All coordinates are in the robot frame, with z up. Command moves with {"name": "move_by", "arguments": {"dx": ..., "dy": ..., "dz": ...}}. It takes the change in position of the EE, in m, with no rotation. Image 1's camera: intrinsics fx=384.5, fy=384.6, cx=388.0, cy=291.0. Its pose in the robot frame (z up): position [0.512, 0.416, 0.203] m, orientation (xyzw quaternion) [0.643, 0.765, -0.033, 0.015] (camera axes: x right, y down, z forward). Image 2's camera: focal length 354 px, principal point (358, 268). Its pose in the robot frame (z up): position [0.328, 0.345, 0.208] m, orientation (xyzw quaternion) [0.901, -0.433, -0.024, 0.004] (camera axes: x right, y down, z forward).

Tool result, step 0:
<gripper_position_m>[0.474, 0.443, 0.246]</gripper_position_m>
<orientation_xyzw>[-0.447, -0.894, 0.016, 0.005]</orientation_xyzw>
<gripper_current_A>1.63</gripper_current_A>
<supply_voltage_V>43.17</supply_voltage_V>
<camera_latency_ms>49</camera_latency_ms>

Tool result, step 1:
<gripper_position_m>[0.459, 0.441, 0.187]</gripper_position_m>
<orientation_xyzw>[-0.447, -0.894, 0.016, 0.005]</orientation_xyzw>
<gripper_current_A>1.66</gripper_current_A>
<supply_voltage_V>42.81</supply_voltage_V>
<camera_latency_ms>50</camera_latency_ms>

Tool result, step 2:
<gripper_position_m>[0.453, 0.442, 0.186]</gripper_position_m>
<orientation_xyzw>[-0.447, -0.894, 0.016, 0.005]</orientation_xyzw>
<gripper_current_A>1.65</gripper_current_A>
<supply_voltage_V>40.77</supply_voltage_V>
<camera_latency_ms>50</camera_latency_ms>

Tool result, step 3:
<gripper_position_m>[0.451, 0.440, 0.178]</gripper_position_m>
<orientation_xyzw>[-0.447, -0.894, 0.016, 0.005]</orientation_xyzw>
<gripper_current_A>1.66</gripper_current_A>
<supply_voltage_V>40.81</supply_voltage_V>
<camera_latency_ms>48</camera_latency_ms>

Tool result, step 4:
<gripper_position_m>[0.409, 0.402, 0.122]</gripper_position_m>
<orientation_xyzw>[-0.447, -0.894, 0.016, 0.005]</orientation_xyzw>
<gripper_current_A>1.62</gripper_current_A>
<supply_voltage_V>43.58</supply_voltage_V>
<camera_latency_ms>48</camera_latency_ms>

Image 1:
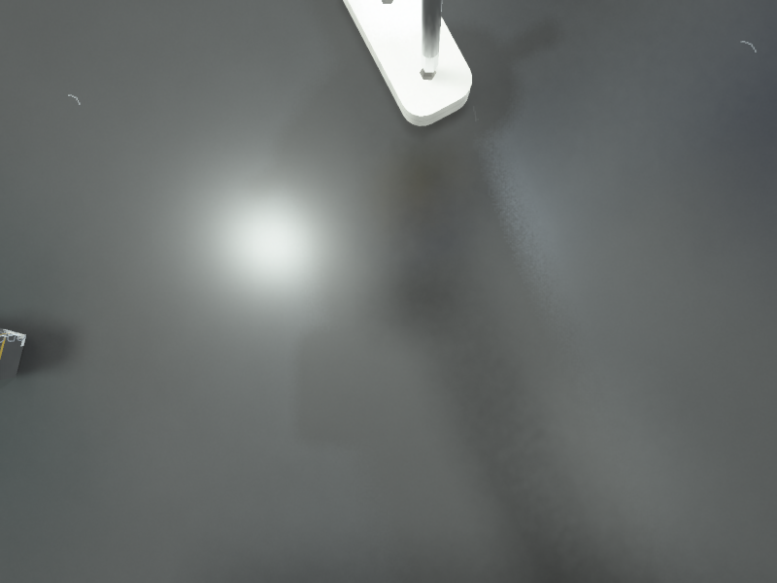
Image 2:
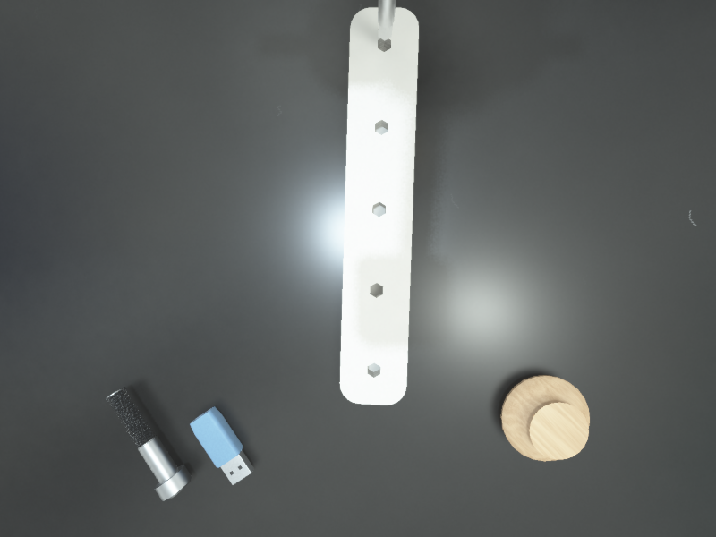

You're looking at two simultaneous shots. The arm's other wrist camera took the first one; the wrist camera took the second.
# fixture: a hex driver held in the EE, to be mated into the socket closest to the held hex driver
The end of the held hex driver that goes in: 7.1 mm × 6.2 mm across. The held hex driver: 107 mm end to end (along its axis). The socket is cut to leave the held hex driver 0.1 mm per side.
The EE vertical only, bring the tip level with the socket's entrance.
{"name": "move_by", "arguments": {"dx": 0.000, "dy": 0.000, "dz": -0.006}}
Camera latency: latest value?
48 ms
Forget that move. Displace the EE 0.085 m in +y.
{"name": "move_by", "arguments": {"dx": 0.000, "dy": 0.085, "dz": 0.000}}
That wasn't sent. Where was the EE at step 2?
[0.453, 0.442, 0.186]
